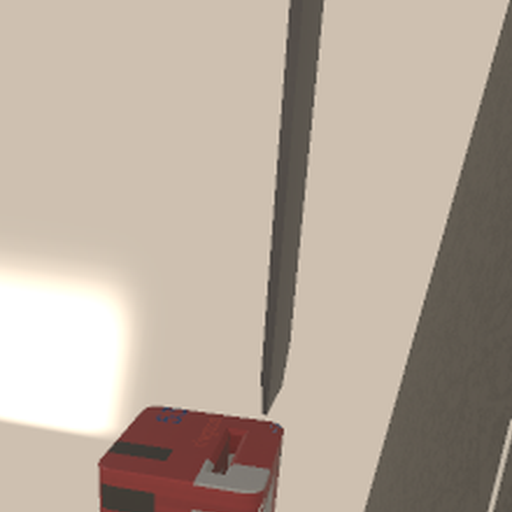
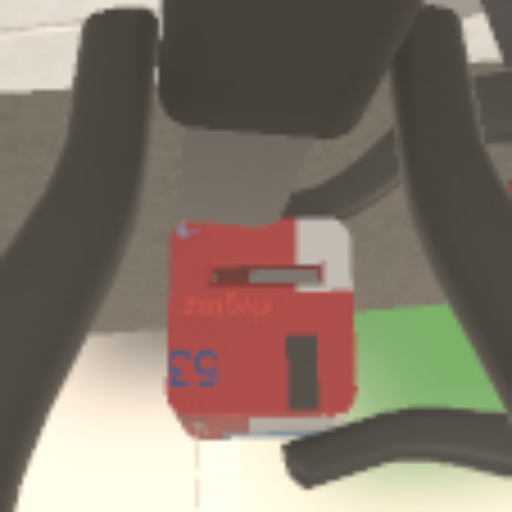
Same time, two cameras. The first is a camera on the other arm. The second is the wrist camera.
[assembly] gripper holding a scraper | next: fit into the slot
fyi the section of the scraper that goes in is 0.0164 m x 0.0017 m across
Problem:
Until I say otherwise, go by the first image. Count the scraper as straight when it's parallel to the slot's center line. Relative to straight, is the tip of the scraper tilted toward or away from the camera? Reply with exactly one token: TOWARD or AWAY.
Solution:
AWAY
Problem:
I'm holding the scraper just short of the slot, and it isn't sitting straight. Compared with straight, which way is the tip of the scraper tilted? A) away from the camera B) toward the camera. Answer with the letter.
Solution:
A
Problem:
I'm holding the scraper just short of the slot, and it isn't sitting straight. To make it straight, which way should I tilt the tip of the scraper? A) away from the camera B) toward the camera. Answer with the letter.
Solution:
B
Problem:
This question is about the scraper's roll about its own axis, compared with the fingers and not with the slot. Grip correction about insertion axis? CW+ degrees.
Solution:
-4°
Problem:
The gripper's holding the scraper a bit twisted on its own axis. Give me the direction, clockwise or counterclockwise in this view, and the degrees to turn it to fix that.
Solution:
Counterclockwise, 4°
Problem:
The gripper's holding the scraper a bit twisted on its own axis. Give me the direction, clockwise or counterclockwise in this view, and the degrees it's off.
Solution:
Clockwise, 4°
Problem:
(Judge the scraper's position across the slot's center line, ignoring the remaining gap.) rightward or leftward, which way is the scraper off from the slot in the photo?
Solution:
rightward
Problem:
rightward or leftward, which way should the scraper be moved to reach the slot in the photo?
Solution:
leftward
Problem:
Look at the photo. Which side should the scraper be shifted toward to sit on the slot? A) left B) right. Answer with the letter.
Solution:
A
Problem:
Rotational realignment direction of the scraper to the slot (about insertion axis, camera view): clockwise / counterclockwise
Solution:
counterclockwise
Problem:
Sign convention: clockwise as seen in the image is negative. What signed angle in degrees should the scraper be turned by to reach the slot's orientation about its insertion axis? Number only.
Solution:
4
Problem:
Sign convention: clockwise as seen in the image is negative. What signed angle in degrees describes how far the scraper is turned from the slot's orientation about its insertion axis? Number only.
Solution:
-4
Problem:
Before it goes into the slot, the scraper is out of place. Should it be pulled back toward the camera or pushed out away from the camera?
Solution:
Pulled back
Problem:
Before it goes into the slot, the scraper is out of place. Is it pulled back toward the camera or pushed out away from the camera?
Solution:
Pushed out
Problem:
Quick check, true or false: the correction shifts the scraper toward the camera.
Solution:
True
